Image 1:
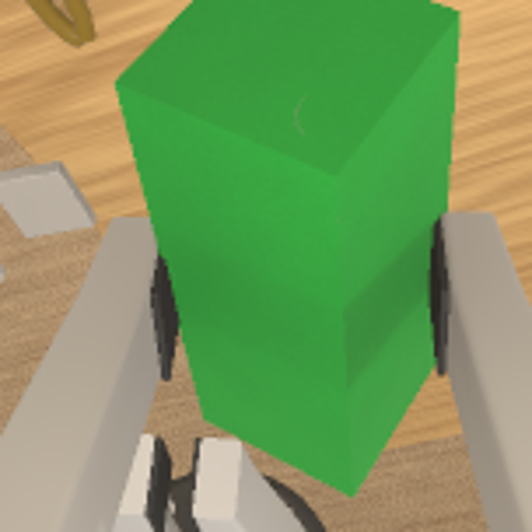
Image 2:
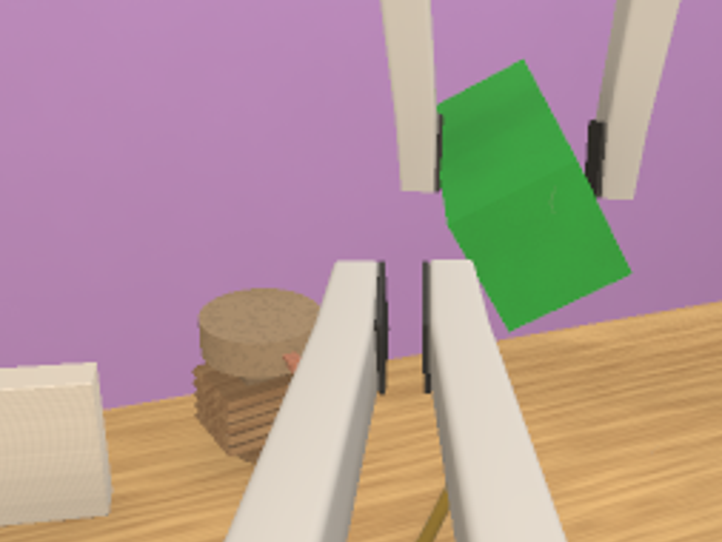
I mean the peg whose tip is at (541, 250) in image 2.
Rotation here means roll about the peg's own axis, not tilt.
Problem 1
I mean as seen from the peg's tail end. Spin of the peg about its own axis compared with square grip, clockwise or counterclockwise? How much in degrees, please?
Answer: clockwise, 31 deg

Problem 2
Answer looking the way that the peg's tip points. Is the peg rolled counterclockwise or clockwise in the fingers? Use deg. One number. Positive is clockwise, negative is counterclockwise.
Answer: 31

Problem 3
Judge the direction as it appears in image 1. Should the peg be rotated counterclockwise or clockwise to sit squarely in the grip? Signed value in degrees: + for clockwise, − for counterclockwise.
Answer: -31

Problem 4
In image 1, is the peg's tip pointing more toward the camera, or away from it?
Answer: away

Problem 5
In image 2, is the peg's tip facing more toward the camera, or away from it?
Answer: toward

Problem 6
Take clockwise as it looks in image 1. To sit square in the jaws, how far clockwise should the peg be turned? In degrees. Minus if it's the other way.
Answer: -31
